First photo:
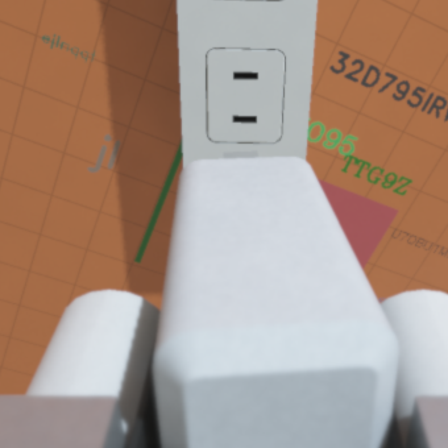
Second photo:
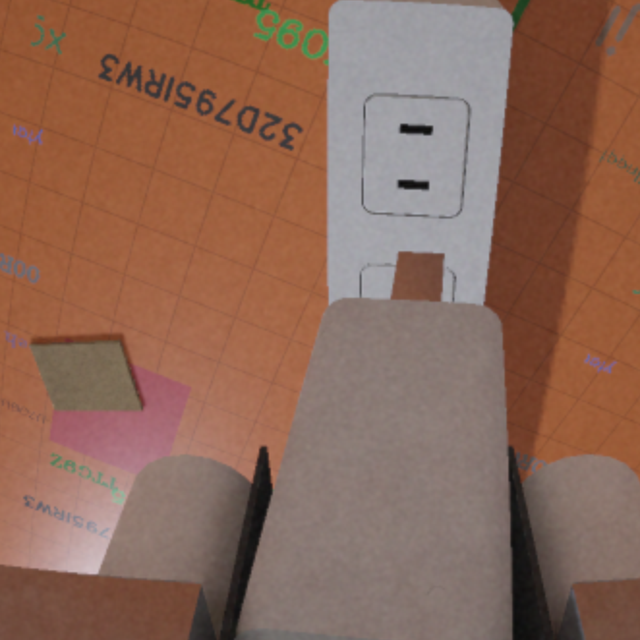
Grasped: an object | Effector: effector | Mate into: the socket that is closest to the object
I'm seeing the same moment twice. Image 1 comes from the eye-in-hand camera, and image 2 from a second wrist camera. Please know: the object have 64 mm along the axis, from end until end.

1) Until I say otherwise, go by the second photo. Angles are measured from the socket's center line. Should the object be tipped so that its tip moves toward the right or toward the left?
Its tip should move toward the left.

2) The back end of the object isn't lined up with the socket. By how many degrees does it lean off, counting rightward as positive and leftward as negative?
-3°

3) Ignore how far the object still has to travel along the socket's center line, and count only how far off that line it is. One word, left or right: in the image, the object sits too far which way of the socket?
right

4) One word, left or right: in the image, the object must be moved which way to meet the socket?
left

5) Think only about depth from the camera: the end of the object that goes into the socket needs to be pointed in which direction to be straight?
Away from the camera

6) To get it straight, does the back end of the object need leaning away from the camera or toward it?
Toward the camera

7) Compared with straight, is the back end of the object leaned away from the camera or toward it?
Away from the camera
